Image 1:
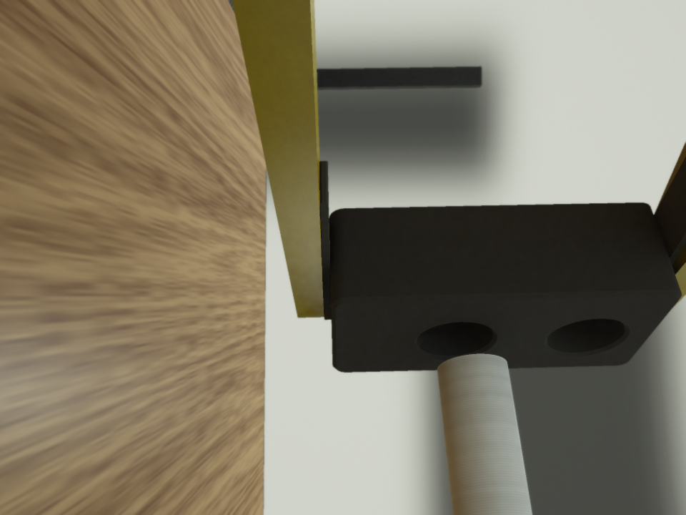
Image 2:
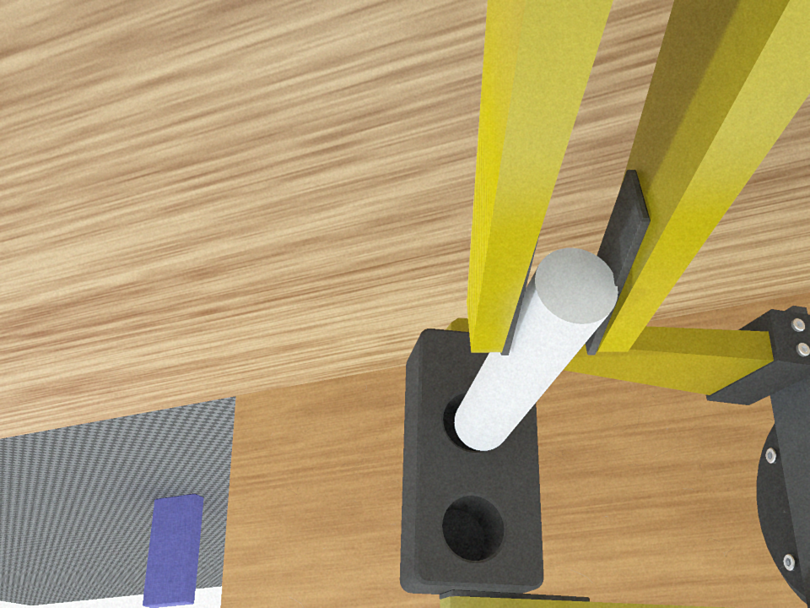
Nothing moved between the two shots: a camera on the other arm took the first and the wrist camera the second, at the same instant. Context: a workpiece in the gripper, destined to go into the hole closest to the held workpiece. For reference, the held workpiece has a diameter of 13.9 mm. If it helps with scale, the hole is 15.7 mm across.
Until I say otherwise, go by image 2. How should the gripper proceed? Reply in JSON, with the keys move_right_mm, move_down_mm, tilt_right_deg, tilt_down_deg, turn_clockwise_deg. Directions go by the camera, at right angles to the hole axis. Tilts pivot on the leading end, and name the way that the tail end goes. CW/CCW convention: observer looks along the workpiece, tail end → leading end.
{"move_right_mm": -0.6, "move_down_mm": -2.5, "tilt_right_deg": 4, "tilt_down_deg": 0, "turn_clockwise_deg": 0}
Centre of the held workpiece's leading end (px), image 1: (472, 367)
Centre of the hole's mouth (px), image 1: (455, 341)
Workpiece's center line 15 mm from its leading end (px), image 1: (482, 442)
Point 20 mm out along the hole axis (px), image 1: (468, 436)
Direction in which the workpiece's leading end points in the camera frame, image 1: [-0.04, -0.86, 0.50]
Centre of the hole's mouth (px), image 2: (473, 420)
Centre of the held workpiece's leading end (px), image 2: (481, 423)
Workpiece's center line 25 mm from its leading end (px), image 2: (503, 391)
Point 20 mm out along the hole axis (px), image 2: (493, 396)
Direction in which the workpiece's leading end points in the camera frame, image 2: [-0.11, 0.42, 0.90]
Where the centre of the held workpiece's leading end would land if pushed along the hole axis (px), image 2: (475, 430)
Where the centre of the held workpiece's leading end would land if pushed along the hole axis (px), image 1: (468, 340)
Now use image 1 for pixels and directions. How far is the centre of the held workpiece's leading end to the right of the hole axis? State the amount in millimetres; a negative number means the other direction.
2.6
